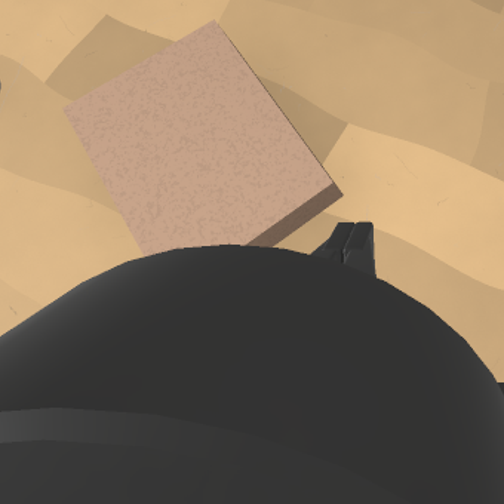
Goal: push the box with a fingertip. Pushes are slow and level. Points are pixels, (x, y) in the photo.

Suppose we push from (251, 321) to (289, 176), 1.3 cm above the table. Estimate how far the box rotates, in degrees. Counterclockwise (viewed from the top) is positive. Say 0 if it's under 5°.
24
